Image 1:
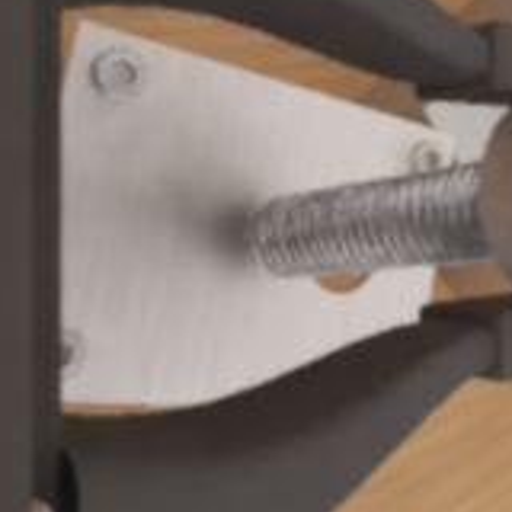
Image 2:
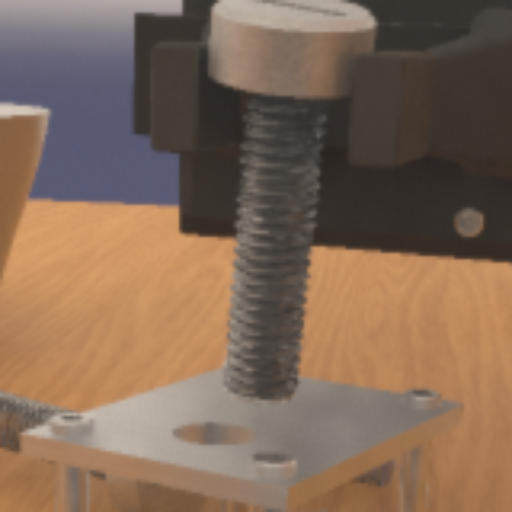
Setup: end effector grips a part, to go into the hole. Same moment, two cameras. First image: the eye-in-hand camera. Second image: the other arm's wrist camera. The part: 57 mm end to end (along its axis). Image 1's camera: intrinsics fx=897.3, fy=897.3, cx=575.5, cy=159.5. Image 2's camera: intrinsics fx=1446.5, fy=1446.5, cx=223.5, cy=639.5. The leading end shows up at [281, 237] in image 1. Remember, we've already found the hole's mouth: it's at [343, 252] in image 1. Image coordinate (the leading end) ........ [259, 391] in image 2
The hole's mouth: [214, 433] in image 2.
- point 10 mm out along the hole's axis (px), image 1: [381, 254]
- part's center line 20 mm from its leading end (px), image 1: [379, 224]
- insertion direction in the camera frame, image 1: [-0.72, 0.04, 0.69]
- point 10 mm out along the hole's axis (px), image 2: [216, 368]
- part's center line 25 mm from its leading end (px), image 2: [274, 235]
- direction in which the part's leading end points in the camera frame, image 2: [-0.07, 0.84, 0.54]
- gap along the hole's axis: 4.3 mm
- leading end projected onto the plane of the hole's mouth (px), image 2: [258, 417]
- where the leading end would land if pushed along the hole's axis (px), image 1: [266, 237]

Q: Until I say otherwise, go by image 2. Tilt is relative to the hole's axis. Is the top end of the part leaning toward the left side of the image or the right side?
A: Right side

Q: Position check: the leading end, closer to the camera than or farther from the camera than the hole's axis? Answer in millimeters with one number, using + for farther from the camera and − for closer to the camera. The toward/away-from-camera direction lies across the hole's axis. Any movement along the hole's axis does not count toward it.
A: +10.9

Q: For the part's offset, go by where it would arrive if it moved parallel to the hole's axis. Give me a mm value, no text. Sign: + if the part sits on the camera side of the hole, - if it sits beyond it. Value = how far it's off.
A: -10.9

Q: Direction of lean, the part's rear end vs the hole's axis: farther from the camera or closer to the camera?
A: closer

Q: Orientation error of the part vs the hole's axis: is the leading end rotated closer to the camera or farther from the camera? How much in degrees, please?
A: 10° farther

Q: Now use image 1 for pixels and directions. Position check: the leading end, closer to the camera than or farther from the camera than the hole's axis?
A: closer

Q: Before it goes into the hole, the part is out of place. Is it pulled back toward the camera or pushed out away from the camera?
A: Pulled back
